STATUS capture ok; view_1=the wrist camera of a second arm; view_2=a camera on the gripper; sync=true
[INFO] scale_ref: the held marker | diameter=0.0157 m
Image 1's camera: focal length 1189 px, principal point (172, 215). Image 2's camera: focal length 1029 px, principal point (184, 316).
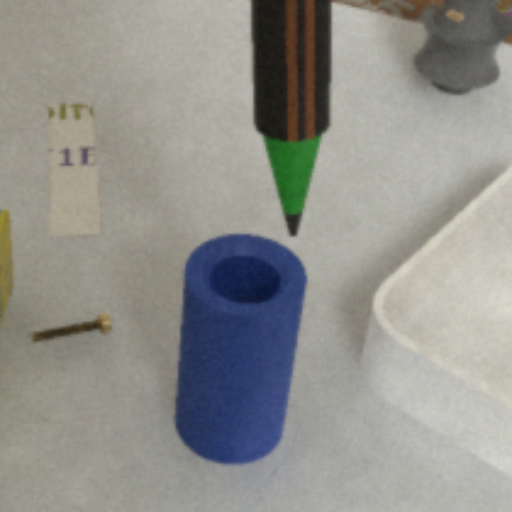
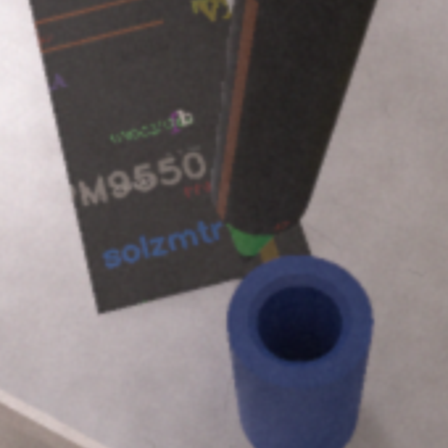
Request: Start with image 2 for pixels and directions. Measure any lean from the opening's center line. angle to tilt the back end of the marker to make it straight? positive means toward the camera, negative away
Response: -6°
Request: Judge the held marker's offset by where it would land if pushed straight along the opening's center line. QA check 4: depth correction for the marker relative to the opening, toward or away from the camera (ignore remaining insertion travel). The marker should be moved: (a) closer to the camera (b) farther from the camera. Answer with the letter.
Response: a
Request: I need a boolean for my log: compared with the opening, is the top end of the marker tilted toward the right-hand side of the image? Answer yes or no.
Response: yes
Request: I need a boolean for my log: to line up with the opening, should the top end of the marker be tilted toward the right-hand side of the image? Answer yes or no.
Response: no
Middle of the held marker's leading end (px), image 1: (293, 235)
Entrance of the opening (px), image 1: (245, 273)
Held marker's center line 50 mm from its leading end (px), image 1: (291, 24)
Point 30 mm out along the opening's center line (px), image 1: (257, 171)
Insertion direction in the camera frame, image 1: [-0.04, 0.77, 0.64]
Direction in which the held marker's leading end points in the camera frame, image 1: [0.06, 0.84, 0.54]
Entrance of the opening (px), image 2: (299, 319)
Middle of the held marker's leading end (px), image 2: (245, 258)
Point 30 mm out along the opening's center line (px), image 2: (300, 245)
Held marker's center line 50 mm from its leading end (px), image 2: (277, 118)
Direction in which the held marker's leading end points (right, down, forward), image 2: [-0.03, 0.33, 0.94]
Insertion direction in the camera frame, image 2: [0.10, 0.42, 0.90]
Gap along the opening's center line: 17.7 mm
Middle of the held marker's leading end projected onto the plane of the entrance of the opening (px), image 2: (249, 300)
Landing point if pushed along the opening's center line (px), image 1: (284, 293)
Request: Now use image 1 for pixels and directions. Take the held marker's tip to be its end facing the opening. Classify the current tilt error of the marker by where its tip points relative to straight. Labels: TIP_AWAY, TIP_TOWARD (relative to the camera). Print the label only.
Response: TIP_TOWARD
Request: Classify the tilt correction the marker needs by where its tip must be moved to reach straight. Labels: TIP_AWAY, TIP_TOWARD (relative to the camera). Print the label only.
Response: TIP_AWAY
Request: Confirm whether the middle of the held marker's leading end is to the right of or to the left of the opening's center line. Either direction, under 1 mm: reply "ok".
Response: Right
